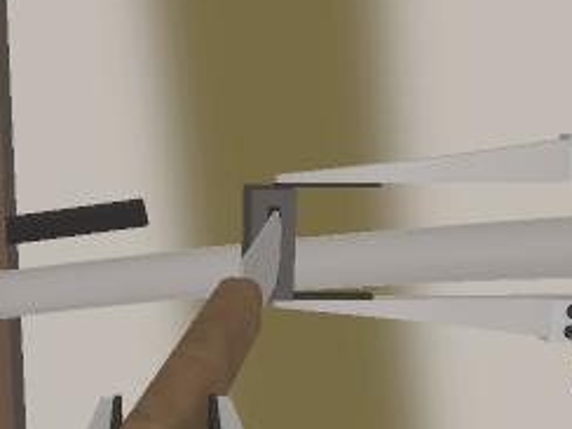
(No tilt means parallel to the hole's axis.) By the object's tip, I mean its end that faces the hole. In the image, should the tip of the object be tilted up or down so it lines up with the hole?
down
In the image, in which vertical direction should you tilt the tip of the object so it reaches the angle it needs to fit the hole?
Down
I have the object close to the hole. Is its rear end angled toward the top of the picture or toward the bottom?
Bottom
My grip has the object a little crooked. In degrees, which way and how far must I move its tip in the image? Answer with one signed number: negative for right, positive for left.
17°
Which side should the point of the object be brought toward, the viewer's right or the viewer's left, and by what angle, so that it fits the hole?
The viewer's left, 17°
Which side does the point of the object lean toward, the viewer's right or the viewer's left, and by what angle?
The viewer's right, 17°
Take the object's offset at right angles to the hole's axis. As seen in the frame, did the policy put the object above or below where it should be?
Above
